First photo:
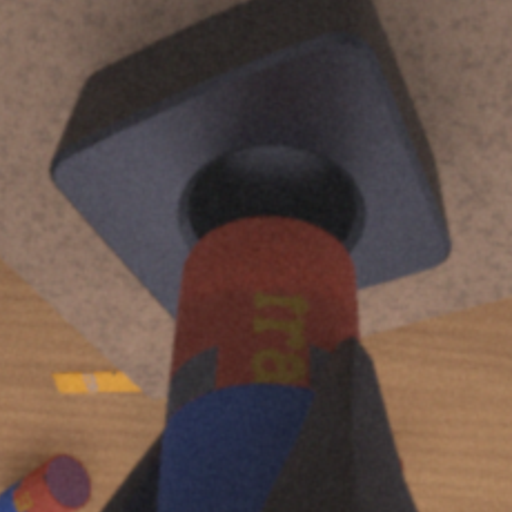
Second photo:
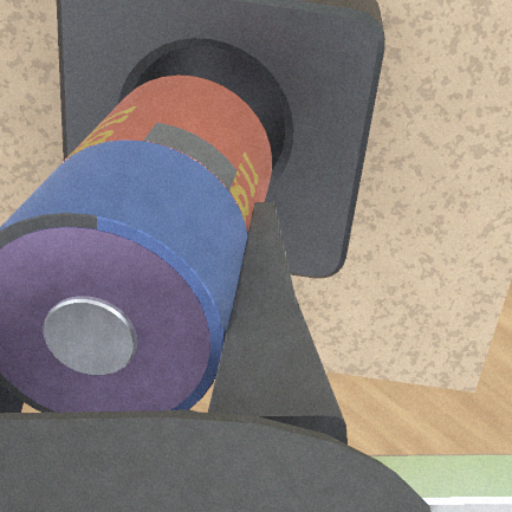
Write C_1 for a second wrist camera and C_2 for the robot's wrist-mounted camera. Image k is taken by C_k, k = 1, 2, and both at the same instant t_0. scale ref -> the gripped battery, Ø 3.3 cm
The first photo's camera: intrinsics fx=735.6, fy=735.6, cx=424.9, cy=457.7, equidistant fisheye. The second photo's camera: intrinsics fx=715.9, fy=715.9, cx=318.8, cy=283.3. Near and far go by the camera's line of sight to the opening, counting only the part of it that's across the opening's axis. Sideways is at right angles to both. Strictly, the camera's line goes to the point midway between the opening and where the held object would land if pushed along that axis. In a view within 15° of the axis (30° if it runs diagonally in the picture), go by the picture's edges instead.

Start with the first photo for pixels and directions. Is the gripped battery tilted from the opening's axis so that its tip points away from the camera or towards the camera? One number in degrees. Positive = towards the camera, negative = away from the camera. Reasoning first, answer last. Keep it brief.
If it were straight, the gripped battery would be seen about 46° from end-on
It's seen about 46° from end-on
Its tail end leans 46 - 46 = 0°
=> 0
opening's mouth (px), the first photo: (271, 219)
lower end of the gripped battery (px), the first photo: (268, 281)
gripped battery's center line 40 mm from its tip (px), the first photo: (265, 466)
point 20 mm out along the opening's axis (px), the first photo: (268, 290)
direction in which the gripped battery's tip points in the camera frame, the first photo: [-0.11, -0.86, 0.49]
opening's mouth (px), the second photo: (205, 129)
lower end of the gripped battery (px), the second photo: (189, 158)
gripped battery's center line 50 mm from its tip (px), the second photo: (117, 288)
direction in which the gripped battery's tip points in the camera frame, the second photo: [0.04, -0.51, 0.86]
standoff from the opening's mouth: 17.6 mm
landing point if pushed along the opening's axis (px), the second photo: (205, 129)
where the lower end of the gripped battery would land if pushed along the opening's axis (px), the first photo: (271, 219)
